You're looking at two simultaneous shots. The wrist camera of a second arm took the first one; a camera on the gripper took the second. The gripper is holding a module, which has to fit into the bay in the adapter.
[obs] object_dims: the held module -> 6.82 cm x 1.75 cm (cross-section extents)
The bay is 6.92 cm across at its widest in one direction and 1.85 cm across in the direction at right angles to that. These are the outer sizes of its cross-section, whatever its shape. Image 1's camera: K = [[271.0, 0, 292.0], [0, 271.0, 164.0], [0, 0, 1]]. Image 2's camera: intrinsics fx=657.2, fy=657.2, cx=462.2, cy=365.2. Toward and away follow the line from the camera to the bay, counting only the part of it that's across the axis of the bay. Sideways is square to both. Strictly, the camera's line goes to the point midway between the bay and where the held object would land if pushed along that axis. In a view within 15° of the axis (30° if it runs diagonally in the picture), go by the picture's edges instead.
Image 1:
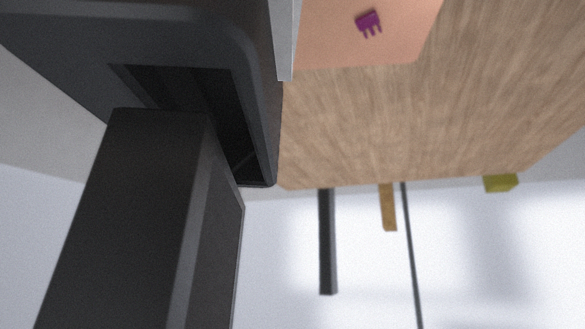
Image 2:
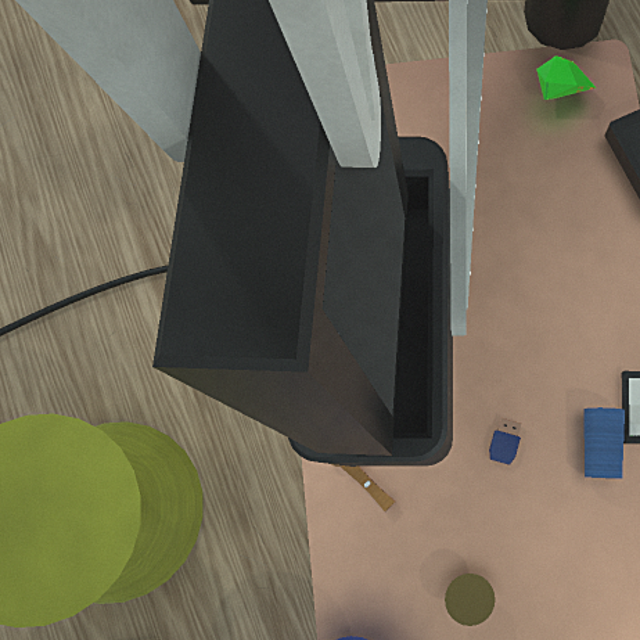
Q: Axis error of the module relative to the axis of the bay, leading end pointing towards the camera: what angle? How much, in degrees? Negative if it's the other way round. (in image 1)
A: -4.0
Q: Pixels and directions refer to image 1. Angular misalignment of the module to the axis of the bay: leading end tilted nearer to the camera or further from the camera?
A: Further
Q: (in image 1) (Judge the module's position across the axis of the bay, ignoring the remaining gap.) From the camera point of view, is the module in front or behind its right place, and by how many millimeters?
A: Behind, 7.8 mm
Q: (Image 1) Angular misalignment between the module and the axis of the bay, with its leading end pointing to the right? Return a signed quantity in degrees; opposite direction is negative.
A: 0.6
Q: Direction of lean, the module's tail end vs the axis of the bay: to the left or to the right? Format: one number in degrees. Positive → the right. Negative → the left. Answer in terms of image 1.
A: -0.6
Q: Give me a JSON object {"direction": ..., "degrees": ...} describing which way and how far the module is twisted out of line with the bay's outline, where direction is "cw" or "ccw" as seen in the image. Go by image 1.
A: {"direction": "cw", "degrees": 2.2}
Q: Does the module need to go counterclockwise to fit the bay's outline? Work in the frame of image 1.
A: Yes
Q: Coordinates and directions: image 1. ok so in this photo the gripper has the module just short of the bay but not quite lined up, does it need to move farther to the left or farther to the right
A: farther to the right
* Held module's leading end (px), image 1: [205, 172]
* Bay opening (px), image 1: [221, 151]
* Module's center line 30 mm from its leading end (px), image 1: [186, 279]
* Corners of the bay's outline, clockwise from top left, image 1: [119, 69], [228, 74], [264, 184], [219, 182]
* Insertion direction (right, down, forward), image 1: [0.05, -0.94, 0.34]
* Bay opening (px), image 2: [391, 299]
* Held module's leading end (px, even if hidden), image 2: [366, 318]
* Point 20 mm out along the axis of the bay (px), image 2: [381, 275]
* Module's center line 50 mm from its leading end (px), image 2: [324, 230]
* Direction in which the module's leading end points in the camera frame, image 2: [0.01, 0.24, 0.97]
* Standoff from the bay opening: 4.8 mm
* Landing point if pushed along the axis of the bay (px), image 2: [369, 323]
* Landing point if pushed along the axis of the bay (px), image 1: [208, 158]
